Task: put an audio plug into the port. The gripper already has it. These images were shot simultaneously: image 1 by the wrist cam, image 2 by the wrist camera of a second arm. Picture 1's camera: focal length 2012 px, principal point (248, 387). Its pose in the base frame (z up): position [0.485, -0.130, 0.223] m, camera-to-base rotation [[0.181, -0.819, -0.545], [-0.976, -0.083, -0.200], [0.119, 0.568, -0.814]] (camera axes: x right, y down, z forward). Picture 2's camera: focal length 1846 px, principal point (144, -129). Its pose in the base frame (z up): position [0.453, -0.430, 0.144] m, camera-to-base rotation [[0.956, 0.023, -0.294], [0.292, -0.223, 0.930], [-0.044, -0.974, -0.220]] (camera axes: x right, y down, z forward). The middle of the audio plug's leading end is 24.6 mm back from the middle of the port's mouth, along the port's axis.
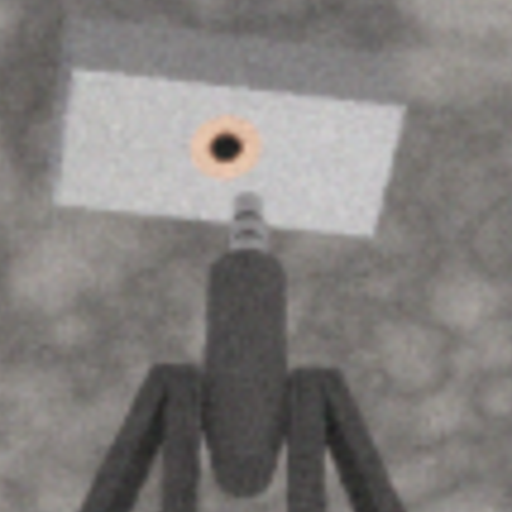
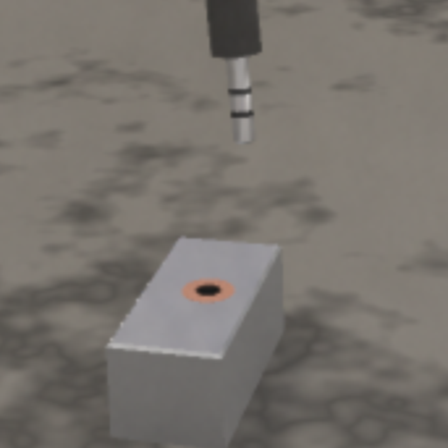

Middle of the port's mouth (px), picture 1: (225, 147)
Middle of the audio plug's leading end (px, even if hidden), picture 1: (248, 202)
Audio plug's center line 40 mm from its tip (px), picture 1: (244, 449)
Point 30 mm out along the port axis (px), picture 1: (257, 282)
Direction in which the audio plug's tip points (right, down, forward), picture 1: [0.01, -0.63, 0.78]
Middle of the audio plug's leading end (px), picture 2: (244, 142)
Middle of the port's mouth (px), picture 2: (208, 290)
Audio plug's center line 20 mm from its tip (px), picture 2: (232, 14)
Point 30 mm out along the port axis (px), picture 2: (201, 109)
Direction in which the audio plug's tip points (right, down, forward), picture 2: [0.10, 0.99, 0.09]
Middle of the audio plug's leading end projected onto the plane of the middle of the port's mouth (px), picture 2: (249, 290)
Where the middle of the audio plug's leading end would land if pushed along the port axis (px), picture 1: (223, 97)

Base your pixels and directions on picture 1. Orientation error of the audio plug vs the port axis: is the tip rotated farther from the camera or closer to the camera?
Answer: Closer

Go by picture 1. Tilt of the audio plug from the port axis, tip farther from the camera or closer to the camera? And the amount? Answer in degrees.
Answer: Closer, 2°

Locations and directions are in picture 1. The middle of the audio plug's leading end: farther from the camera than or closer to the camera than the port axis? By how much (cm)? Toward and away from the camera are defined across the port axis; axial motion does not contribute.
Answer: Closer, 0.64 cm

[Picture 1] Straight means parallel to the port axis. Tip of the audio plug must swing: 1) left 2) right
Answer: 1

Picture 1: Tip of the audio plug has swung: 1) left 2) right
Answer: 2
